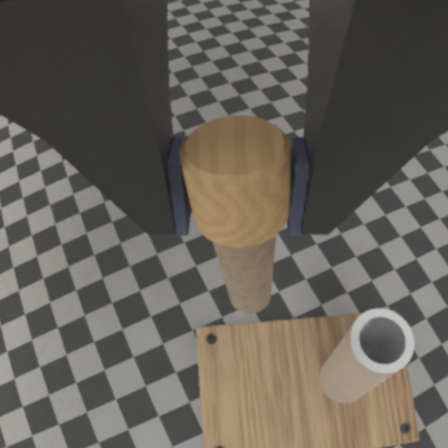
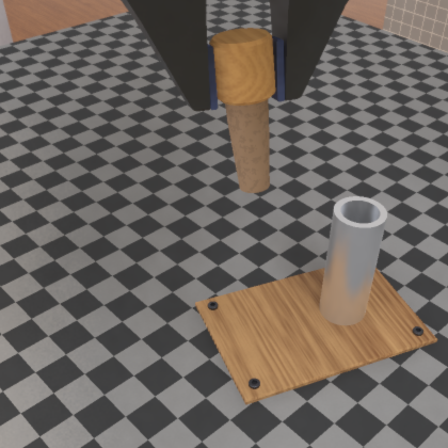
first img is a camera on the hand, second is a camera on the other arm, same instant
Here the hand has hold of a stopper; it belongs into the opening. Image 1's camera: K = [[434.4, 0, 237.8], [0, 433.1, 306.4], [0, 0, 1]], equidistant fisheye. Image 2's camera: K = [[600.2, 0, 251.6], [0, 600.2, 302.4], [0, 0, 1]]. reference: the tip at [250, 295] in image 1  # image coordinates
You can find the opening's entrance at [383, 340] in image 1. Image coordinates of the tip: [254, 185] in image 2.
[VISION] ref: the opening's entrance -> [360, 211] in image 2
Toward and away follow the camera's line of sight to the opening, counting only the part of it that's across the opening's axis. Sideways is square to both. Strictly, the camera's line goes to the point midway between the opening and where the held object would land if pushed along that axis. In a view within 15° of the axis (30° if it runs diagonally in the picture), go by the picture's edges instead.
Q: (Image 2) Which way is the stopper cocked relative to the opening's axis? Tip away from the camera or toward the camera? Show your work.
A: If it were straight, the stopper would be seen about 57° from end-on
It's seen about 63° from end-on
Its rear end leans 63 - 57 = 6° away from the camera, so its tip points toward the camera
Answer: Toward

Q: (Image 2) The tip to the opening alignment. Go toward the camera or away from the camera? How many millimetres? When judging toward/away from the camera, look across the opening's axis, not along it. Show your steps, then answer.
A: Image 2: tip at [254, 185], opening at [360, 211]
Image 1: tip at [250, 295], opening at [383, 340]
Let g be the gap along the axis, d the offset away from image 2's camera, and s the offset to the right in image 2
s ≈ -35.5 mm
In image 2 it looks 2.8 mm out along the axis: 0.82 g + 0.57 d + 0.06 s = 2.8
In image 1 it looks -14.6 mm out along the axis: 0.43 g + 0.83 d + 0.36 s = -14.6
Solving: g = 11.8 mm, d = -8.3 mm
Answer: 8.3 mm away

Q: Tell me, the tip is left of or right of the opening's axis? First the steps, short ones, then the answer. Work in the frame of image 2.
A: Tip at [254, 185], opening at [360, 211]
Gap along the axis ≈ 11.6 mm
Pushed straight in, it lands at [253, 215]
Its miss has a component of 105.8 px left
Scale that way ≈ 2.98 px/mm
Offset = 105.8 / 2.98 = 35.5 mm
Answer: Left

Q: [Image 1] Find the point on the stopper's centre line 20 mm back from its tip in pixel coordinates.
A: [244, 243]

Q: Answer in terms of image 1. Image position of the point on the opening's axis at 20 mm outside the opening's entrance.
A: [409, 313]

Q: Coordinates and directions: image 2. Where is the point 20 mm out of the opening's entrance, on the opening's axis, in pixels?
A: [370, 159]

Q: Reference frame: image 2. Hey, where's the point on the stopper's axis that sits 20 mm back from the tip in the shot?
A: [248, 125]

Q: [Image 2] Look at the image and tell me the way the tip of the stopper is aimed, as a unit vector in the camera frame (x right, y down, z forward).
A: [0.09, 0.79, 0.61]

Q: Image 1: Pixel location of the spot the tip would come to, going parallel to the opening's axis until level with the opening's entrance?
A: [249, 313]

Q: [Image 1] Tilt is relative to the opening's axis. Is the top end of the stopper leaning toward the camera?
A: No

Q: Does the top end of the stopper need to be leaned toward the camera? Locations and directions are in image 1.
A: Yes
